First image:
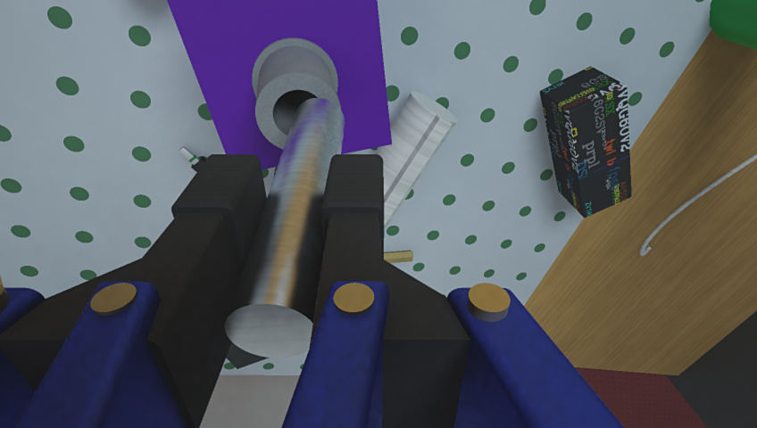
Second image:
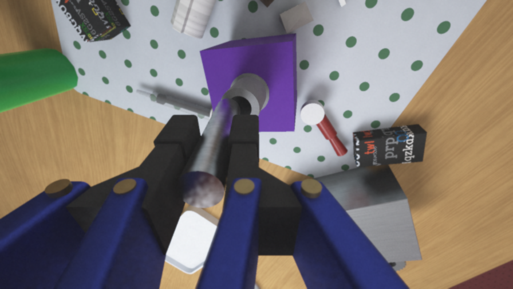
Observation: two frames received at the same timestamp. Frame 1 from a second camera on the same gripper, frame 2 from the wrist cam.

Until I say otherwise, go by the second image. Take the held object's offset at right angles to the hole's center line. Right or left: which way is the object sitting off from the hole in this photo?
left
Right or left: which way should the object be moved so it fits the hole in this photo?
right
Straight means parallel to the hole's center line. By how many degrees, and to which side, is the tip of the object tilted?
11° to the left
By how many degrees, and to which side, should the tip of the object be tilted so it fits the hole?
11° to the right
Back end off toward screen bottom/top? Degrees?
Toward screen top, 3°
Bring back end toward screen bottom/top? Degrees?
Toward screen bottom, 3°
